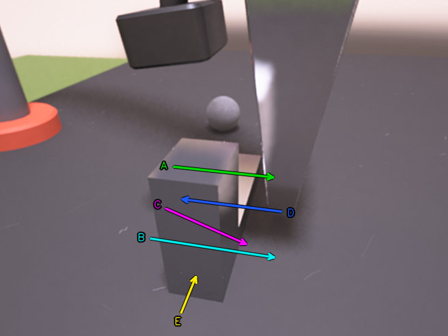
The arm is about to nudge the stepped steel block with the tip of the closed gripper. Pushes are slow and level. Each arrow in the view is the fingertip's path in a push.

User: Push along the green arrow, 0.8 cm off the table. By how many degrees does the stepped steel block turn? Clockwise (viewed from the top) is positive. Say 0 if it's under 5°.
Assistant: 31
